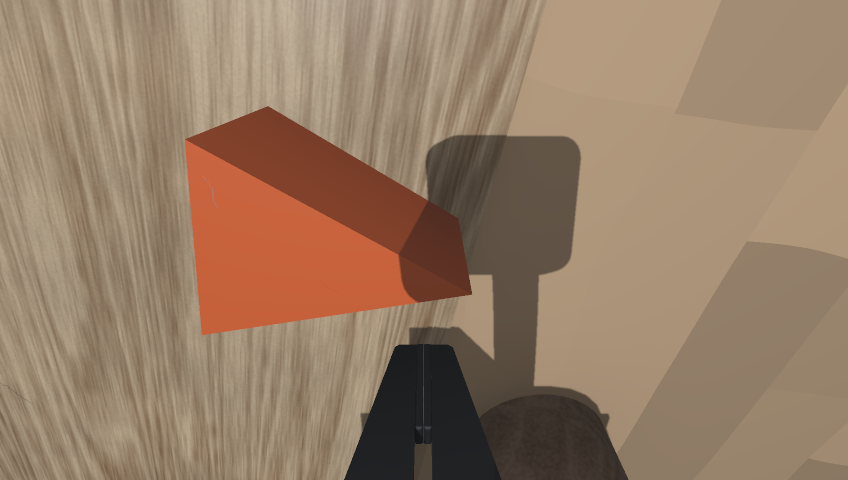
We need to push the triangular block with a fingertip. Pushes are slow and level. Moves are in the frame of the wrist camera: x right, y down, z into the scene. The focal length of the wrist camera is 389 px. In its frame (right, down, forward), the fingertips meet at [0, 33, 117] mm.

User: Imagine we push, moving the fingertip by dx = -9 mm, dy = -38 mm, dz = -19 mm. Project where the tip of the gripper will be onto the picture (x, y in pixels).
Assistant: [388, 223]

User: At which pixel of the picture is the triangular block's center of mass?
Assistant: [315, 224]

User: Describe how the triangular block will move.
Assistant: It slides, and turns counterclockwise by about 20° (seen from above).
